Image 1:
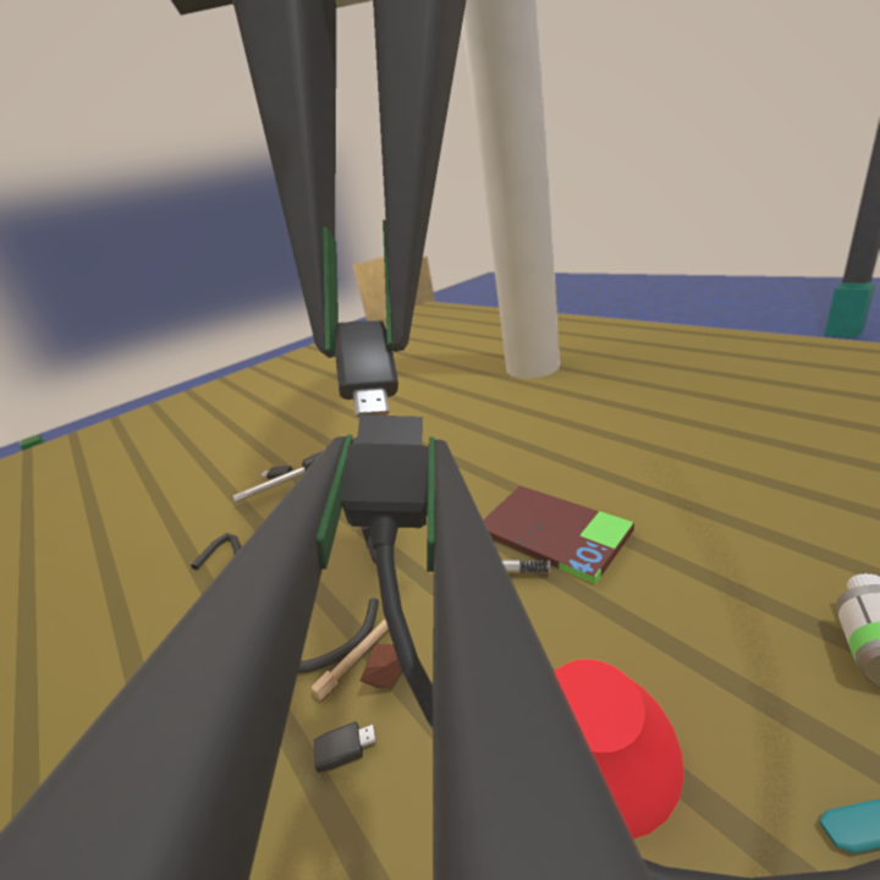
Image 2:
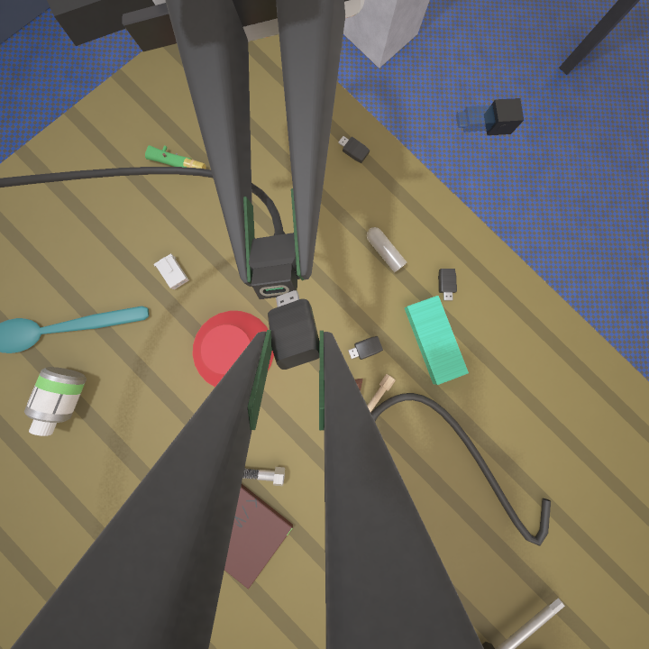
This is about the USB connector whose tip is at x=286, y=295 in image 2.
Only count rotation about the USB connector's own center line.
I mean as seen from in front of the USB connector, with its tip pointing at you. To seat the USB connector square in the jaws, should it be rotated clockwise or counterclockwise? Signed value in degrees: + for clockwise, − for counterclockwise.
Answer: -17

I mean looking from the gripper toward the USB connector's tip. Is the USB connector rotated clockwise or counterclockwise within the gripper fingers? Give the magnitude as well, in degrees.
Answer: counterclockwise, 17 deg
